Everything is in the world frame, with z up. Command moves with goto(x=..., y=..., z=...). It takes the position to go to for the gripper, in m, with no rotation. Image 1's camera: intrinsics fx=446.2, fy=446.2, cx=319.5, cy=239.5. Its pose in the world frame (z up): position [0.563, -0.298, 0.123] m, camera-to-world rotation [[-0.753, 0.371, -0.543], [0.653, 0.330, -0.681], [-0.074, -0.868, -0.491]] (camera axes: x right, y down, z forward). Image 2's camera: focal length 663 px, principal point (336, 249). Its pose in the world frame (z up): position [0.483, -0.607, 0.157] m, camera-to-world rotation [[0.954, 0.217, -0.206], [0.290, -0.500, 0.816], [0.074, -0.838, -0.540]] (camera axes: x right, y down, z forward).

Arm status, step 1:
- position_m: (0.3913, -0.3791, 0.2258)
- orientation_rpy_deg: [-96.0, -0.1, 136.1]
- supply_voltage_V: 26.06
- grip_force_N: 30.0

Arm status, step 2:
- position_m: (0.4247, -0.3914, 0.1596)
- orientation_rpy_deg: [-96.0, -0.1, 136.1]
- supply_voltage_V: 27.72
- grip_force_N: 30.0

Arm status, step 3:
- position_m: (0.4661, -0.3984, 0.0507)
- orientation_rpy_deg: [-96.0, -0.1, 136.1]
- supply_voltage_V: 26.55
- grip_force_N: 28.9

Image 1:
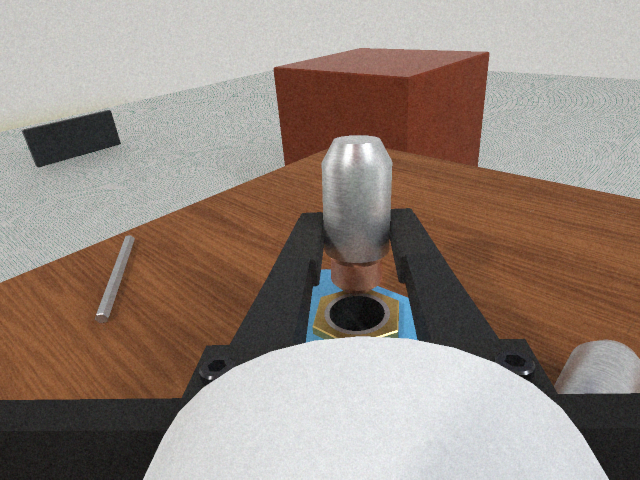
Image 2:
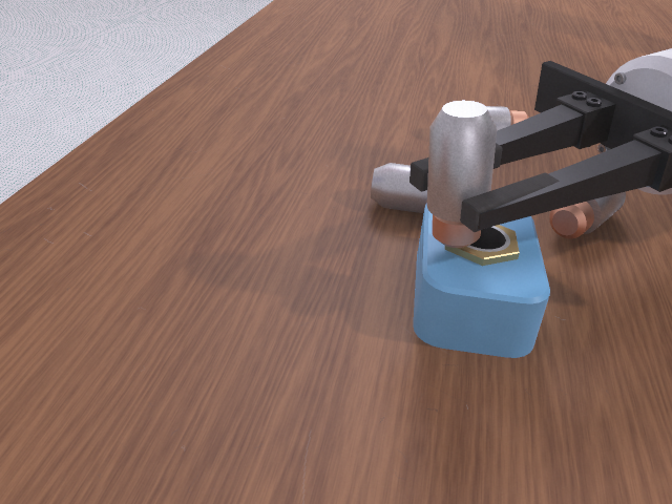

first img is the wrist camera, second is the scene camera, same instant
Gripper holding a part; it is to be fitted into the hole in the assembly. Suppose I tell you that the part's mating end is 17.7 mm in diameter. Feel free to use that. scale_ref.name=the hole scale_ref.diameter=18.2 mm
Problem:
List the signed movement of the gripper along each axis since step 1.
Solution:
(0.0748, -0.0193, -0.1751)
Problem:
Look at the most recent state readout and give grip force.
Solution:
28.9 N
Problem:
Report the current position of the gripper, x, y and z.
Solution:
(0.4661, -0.3984, 0.0507)
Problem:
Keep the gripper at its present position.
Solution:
goto(x=0.4661, y=-0.3984, z=0.0507)
